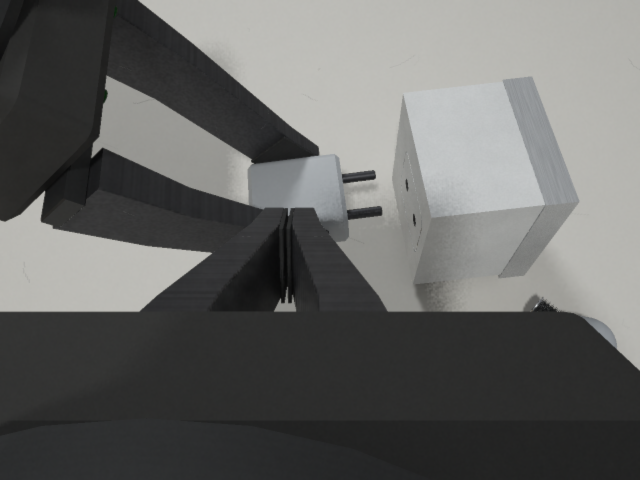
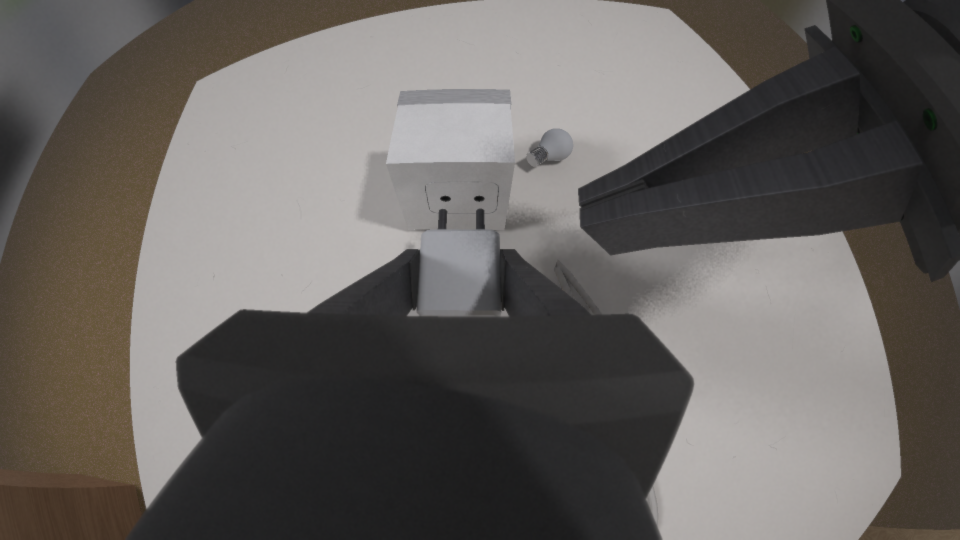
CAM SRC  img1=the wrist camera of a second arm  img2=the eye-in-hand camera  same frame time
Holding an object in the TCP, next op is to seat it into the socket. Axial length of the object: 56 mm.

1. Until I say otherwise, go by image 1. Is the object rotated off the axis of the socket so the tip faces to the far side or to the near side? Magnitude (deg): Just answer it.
Near side, 1°
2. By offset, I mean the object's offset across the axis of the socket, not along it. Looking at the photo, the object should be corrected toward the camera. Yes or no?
No
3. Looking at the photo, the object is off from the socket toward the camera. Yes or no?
Yes
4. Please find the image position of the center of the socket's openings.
[410, 202]
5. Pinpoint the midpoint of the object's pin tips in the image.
[378, 192]
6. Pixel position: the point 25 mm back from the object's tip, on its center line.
[322, 199]
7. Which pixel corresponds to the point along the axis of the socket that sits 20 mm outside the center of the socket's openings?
[367, 207]
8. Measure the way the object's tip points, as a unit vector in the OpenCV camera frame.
[0.99, -0.12, -0.02]
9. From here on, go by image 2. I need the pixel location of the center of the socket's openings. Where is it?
[462, 198]
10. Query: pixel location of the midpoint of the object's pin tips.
[461, 210]
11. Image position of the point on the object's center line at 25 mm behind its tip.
[460, 255]
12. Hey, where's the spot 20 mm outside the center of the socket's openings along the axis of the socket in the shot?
[461, 229]
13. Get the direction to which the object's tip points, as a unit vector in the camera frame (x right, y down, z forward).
[0.00, -0.94, 0.35]
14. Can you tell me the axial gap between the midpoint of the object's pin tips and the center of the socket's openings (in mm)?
16 mm
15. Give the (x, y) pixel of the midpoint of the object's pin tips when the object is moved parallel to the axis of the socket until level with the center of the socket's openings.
[462, 185]
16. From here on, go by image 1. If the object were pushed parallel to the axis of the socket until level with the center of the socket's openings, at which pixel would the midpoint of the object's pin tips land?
[413, 188]
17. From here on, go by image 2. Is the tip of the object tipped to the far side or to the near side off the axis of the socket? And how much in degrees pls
Near side, 1°
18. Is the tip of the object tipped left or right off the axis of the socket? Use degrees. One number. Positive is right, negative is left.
0
